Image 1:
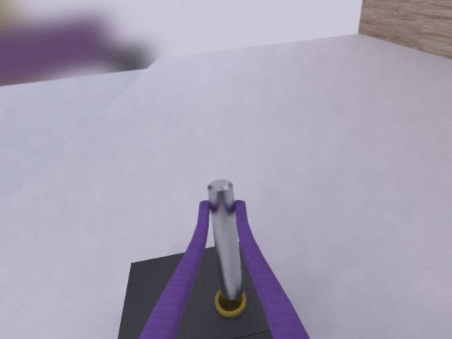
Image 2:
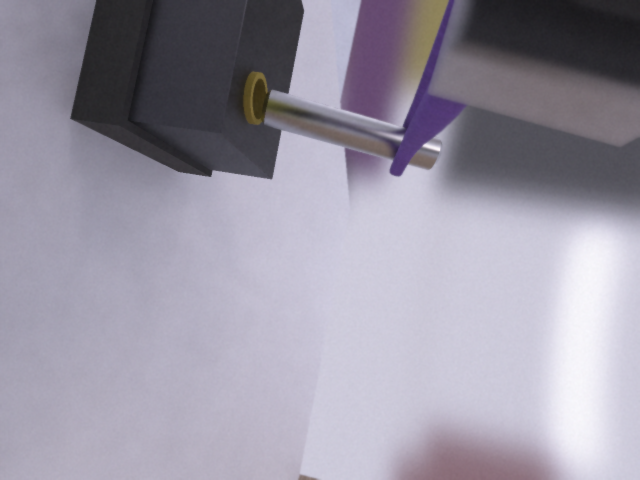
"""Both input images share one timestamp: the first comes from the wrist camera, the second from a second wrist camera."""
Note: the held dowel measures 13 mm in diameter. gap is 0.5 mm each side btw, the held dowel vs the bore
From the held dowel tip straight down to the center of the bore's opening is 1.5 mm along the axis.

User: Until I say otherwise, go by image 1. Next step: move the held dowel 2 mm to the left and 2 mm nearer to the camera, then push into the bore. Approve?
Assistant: Not yet. Tilt the held dowel's rear end 3° to the left and 15° nearer to the camera, pivoting on its leading end. Then make that move, and push it straight in.
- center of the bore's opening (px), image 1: [230, 299]
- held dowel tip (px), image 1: [232, 293]
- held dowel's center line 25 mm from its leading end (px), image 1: [228, 256]
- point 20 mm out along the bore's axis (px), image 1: [226, 277]
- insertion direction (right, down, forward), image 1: [0.11, 0.83, 0.54]
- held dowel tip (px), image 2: [264, 106]
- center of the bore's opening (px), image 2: [259, 99]
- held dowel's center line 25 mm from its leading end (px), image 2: [329, 124]
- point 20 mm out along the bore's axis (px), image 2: [313, 106]
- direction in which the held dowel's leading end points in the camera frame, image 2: [-0.96, -0.23, -0.13]
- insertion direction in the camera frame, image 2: [-0.98, -0.17, 0.13]
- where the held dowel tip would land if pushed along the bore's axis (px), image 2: [260, 106]
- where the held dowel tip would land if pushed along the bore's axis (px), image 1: [232, 294]
